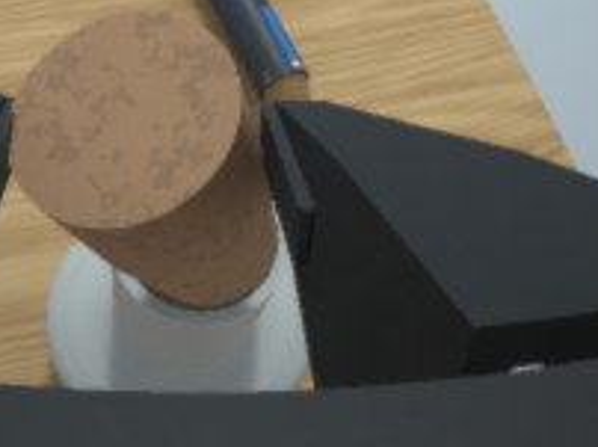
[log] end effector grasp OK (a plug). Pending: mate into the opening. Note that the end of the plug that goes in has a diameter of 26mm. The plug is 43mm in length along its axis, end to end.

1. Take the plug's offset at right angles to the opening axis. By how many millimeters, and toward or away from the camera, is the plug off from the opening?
5 mm toward the camera.

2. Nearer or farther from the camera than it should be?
nearer

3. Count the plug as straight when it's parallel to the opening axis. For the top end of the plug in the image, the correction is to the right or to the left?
right
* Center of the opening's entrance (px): [201, 237]
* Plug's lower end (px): [210, 242]
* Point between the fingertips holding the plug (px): [140, 124]
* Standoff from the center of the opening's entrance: 11 mm
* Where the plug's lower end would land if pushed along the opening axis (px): [204, 264]
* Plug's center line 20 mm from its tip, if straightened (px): [224, 192]
